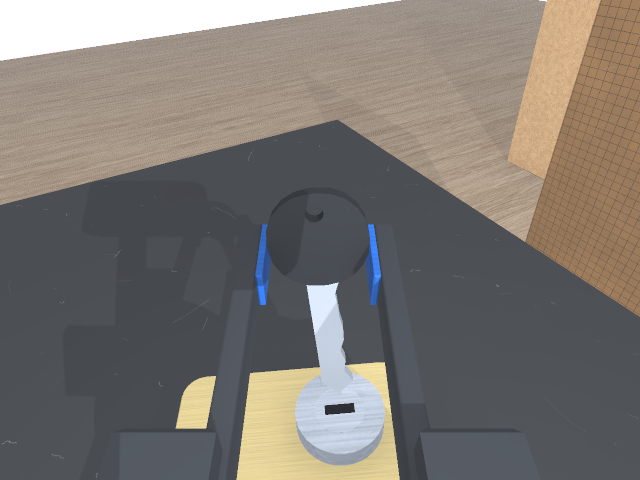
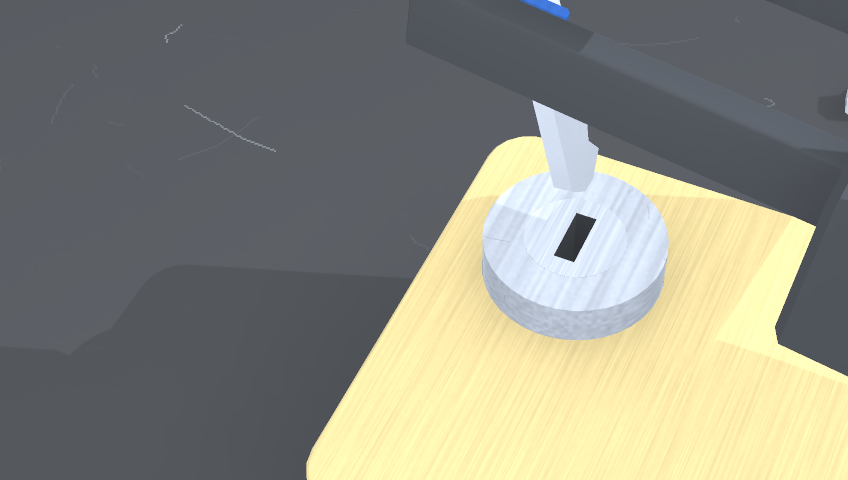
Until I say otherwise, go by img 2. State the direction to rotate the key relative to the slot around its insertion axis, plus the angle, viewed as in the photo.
counterclockwise, 4°
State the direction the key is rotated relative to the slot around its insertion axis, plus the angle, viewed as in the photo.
clockwise, 4°
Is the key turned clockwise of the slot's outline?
Yes.
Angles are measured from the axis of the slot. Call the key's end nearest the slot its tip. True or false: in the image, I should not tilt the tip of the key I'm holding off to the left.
False
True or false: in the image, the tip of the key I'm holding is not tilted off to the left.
True
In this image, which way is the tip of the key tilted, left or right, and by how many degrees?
Right, 12 degrees
